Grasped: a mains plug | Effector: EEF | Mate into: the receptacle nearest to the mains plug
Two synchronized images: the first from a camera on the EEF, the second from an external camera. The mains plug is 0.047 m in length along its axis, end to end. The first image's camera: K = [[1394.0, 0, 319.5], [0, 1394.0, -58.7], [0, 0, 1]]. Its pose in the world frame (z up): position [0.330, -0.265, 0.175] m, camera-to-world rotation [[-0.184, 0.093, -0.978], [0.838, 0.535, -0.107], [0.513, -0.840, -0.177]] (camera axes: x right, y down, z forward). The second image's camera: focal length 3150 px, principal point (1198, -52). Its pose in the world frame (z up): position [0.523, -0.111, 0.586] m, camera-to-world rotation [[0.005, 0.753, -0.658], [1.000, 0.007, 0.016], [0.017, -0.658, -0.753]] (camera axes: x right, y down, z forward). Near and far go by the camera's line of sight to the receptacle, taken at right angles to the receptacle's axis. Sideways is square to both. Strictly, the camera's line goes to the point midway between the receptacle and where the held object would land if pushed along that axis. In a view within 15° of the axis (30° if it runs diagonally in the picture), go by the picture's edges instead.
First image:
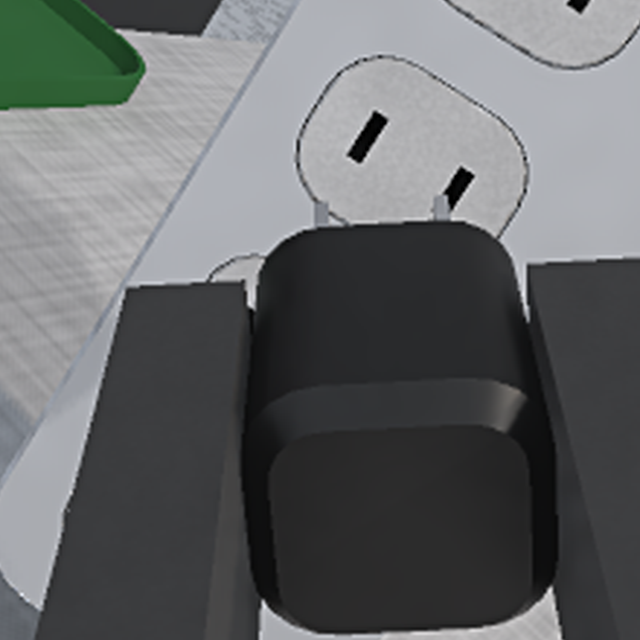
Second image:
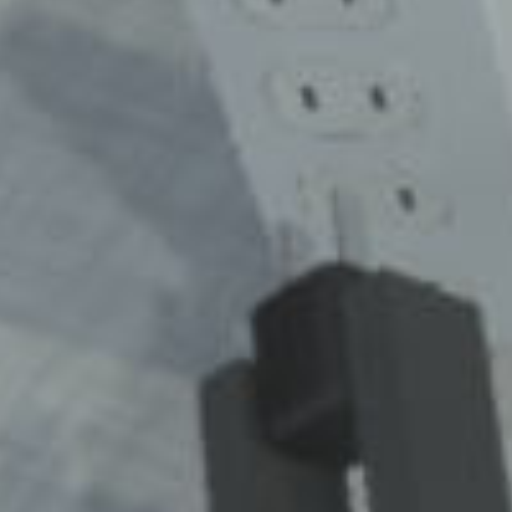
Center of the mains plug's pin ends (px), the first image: (382, 223)
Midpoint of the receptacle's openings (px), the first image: (410, 165)
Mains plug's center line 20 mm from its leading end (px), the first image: (389, 329)
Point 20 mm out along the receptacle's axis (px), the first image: (388, 210)
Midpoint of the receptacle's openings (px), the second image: (343, 98)
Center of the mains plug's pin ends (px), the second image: (319, 208)
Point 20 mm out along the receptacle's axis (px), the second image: (324, 185)
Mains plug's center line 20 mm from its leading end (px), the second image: (331, 303)
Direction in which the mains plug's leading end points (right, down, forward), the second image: [-0.26, -0.79, 0.56]
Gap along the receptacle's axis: 25 mm
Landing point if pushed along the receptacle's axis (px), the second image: (343, 98)
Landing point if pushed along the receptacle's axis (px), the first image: (410, 165)

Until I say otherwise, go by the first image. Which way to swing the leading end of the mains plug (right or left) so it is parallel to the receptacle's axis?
Right

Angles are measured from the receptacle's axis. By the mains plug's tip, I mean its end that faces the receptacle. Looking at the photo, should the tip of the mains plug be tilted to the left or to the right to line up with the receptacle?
To the right.

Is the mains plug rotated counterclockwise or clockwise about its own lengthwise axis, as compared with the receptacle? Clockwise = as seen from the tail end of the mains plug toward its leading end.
Counterclockwise

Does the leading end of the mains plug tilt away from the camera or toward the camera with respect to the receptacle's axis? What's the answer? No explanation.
Toward

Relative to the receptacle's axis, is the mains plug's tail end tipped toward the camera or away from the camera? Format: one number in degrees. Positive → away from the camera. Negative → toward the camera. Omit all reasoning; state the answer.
+7

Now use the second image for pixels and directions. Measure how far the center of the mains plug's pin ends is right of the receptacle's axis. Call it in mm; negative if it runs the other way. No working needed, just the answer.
0
